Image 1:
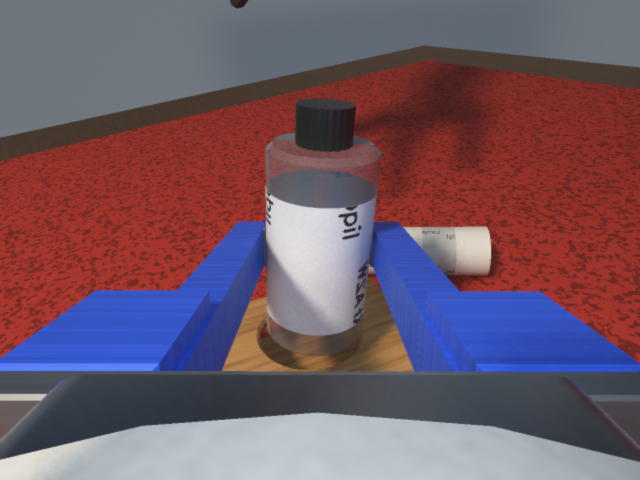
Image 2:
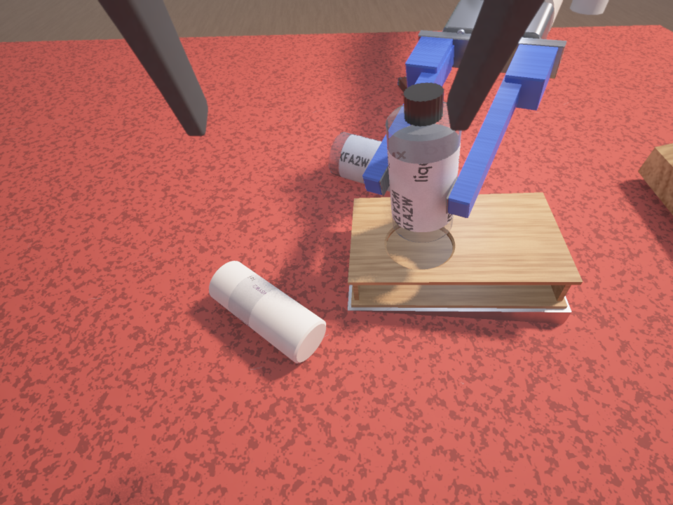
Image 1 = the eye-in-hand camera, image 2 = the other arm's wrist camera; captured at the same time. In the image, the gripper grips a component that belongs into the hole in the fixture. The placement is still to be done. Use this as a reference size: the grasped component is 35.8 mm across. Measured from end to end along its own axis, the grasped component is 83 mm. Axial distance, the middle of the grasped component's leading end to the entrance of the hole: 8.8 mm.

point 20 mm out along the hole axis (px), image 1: (309,290)
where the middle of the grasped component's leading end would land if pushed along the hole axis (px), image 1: (314,345)
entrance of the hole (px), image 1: (309,331)
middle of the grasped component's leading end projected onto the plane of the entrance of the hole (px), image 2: (421,233)

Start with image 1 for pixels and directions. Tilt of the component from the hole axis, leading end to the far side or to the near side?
near side

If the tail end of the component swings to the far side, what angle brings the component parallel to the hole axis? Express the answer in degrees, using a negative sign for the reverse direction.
-2
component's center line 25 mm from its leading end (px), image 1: (317,270)
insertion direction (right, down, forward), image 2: [0.11, 0.67, 0.74]
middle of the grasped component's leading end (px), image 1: (314,327)

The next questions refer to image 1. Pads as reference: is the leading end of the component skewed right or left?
left
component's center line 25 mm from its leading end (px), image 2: (422,191)
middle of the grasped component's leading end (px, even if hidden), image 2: (422,223)

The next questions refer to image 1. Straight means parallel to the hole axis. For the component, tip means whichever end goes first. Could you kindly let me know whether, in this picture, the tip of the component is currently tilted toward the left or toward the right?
The tip is tilted toward the left.
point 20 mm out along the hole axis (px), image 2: (421,219)
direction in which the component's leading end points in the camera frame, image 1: [-0.05, 0.89, 0.45]
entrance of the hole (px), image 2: (419,243)

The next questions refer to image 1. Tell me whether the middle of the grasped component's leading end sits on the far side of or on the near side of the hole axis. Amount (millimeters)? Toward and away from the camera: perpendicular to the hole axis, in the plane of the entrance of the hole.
8.2 mm to the near side

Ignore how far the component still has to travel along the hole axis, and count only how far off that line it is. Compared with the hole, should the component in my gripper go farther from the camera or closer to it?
It should go farther from the camera.

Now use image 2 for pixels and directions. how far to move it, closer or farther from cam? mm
closer, 8.3 mm
